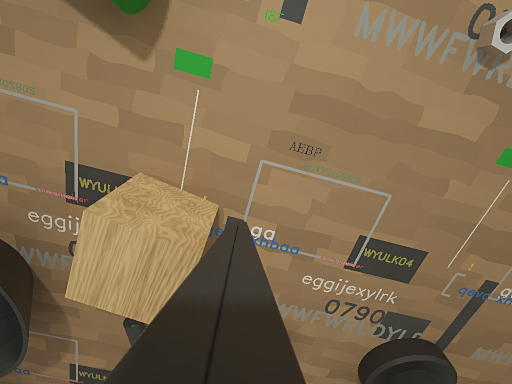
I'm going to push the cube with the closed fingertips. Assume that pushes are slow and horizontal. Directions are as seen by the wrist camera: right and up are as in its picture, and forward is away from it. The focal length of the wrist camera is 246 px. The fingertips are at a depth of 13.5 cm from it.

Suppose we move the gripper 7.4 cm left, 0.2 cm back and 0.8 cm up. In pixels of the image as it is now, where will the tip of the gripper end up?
(101, 209)

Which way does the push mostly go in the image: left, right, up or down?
left

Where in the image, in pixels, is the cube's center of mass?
(152, 245)

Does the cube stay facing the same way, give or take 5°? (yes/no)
no

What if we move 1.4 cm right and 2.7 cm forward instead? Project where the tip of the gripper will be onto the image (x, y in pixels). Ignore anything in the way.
(263, 218)
